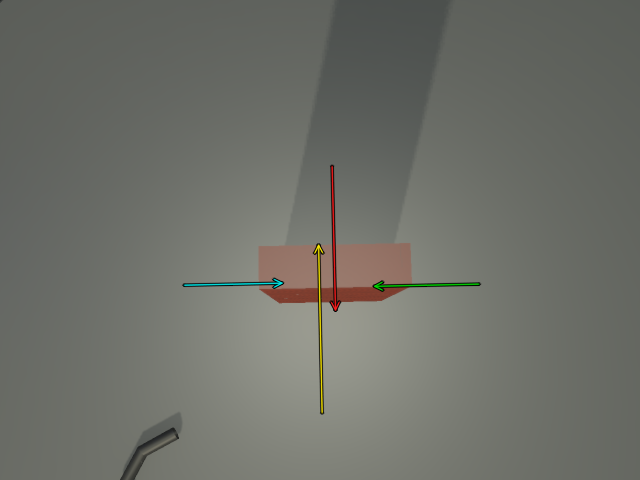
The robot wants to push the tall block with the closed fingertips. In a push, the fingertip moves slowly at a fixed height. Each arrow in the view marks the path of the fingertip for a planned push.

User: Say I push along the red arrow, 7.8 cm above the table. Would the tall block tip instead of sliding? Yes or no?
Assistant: Yes
